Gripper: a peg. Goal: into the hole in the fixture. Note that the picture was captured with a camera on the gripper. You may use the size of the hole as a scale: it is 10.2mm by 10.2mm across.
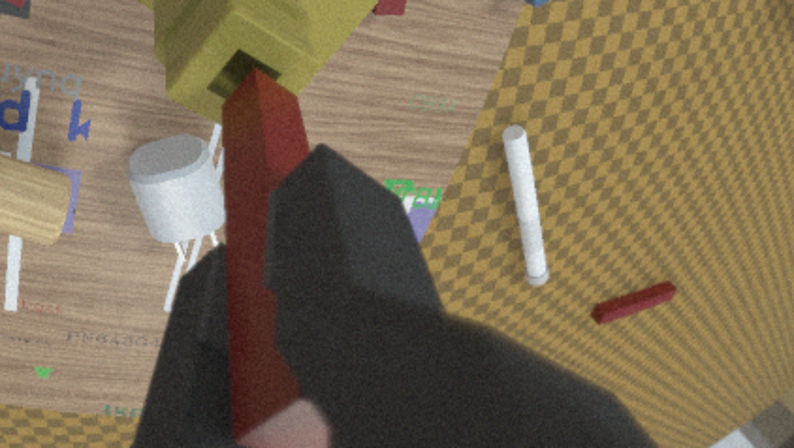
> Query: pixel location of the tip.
x=259, y=100
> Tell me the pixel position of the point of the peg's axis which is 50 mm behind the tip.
x=287, y=306
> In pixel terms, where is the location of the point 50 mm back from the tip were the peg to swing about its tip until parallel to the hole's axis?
x=323, y=321
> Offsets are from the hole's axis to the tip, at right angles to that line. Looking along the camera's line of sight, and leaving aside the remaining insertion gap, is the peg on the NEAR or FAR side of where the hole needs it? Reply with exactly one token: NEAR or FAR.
FAR
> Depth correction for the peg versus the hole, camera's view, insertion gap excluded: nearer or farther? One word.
nearer
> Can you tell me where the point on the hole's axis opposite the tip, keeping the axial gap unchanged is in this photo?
x=246, y=90
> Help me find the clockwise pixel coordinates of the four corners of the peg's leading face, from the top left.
x=255, y=67, x=297, y=96, x=263, y=132, x=221, y=105
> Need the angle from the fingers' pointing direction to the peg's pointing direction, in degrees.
8.3 degrees
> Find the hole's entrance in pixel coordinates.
x=244, y=81
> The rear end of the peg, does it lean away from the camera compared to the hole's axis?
no
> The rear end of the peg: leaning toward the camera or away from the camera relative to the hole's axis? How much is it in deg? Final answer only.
toward, 5.4 degrees
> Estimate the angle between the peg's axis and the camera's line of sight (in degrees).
30.3 degrees
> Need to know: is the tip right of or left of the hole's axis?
right
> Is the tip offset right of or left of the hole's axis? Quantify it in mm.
right, 1.8 mm
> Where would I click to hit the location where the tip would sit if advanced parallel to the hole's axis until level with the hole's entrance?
x=256, y=91
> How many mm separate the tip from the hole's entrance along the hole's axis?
3.1 mm
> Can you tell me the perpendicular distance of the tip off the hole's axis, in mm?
3.4 mm
